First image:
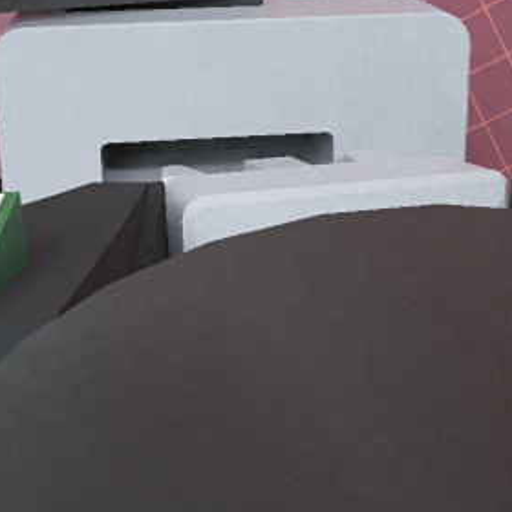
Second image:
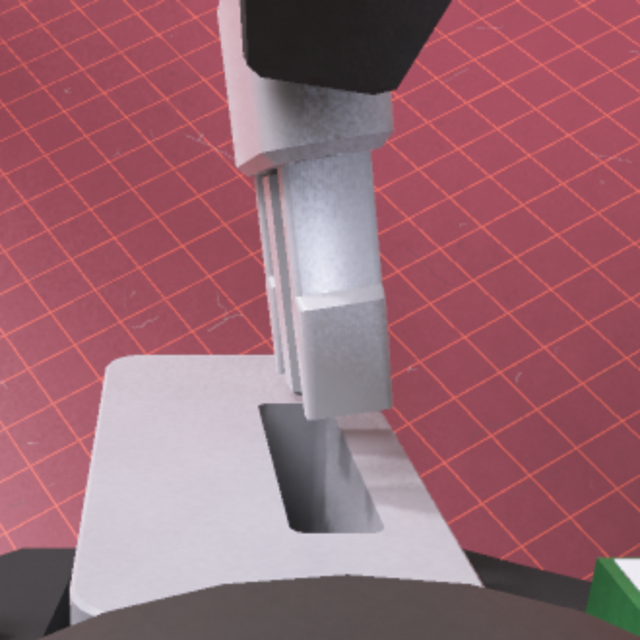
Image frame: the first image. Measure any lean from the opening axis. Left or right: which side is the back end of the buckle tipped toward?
Right
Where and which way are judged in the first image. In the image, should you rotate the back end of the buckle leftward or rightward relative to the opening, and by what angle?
Leftward, 10°
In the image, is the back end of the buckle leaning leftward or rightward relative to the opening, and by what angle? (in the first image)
Rightward, 10°
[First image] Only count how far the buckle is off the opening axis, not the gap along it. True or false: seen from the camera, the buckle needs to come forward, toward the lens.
True
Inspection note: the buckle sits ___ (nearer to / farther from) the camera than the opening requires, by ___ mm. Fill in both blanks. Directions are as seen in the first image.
Farther from, 3.8 mm
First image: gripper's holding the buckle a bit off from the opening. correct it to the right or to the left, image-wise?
to the left
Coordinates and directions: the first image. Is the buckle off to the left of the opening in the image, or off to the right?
It's off to the right.
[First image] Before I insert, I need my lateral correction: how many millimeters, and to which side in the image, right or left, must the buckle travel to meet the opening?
5.3 mm, left
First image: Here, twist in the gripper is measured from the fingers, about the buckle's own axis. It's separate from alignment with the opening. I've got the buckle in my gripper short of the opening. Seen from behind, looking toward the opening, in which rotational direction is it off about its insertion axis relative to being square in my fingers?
Counter-clockwise
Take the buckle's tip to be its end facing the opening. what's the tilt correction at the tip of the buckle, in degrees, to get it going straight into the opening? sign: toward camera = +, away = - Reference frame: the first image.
+6°
